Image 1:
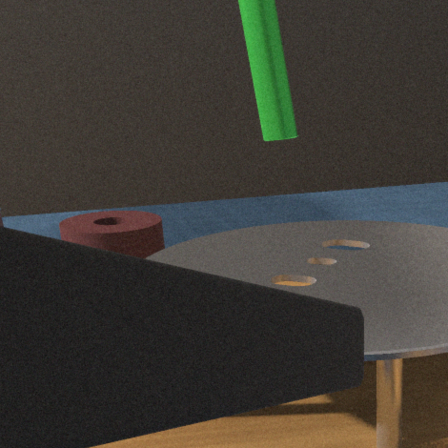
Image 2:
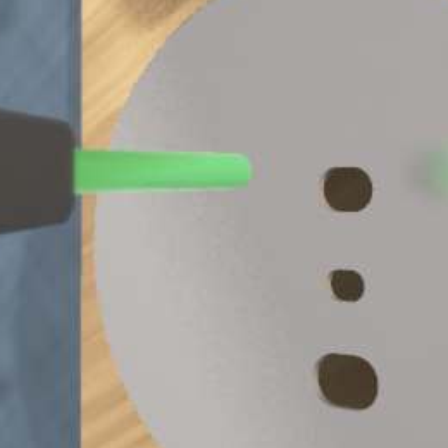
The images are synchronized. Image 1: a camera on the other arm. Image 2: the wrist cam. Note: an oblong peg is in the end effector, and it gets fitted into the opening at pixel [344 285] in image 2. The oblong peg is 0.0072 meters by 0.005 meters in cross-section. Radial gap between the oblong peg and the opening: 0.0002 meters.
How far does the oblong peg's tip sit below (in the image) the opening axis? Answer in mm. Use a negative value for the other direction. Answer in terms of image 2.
-19

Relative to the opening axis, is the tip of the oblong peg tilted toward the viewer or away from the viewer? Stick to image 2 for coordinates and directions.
away
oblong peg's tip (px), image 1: [280, 138]
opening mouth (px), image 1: [321, 261]
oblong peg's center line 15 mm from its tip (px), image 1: [267, 61]
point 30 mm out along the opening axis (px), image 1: [317, 132]
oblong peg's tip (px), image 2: [229, 171]
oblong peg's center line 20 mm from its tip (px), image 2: [151, 171]
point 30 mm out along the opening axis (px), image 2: [235, 303]
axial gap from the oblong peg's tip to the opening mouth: 31 mm
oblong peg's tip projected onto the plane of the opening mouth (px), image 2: [344, 171]
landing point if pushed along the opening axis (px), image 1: [287, 284]
